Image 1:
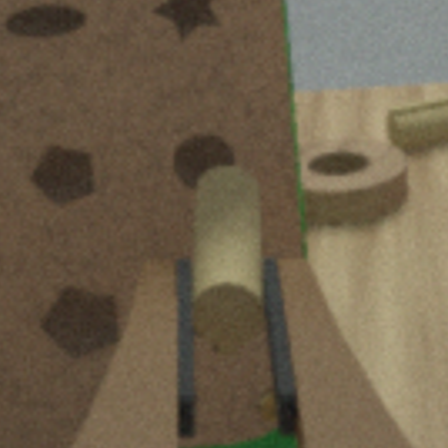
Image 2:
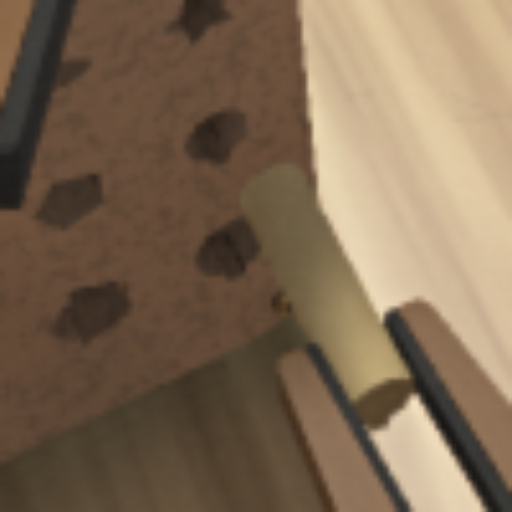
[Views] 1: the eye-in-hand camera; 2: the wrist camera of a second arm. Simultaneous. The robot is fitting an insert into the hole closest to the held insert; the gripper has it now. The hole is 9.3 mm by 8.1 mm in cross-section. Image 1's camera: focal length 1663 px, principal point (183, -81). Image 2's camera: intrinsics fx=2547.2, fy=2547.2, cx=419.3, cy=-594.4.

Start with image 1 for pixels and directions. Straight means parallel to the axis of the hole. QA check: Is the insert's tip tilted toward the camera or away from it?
The tip is tilted 3.0° toward the camera.
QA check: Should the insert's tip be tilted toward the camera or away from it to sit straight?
The tip should be tilted 3.0° away from the camera.
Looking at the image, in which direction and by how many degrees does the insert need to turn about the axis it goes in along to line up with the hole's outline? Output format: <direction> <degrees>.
counterclockwise 5.0
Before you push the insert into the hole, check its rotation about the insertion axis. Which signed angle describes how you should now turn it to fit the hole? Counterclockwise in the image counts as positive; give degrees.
+5.0°
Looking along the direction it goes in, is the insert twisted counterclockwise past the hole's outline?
No.
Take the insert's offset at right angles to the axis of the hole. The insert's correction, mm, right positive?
-2.6 mm
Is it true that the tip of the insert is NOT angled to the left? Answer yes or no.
yes
